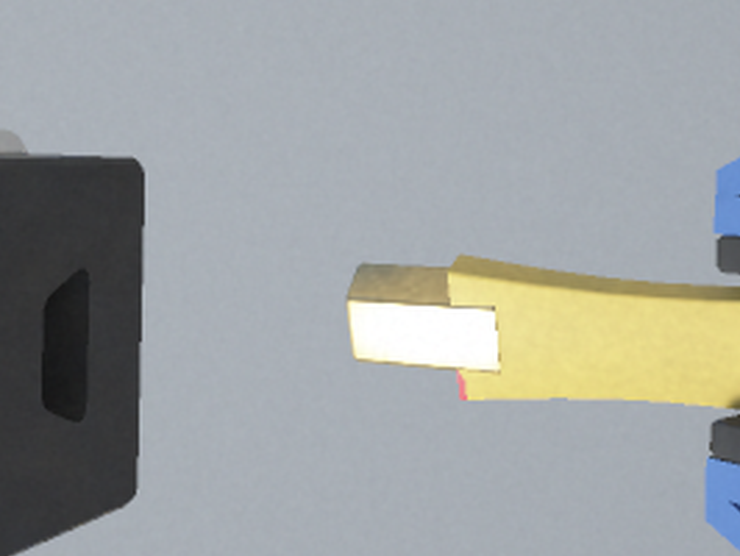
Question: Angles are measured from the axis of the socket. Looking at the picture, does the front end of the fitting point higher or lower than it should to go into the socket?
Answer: lower

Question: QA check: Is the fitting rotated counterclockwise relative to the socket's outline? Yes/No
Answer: Yes

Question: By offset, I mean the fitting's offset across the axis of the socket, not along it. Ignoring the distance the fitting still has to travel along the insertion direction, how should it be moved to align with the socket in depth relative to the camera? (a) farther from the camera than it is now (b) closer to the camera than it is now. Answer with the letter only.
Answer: b

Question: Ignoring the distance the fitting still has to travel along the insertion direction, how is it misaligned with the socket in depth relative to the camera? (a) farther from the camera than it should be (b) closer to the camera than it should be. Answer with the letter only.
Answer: a

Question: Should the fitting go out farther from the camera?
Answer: No

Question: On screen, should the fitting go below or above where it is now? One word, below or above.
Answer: below

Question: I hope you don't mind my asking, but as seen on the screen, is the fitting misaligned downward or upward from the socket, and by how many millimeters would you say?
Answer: Upward, 3.9 mm

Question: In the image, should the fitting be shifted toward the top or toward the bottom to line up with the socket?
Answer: Toward the bottom
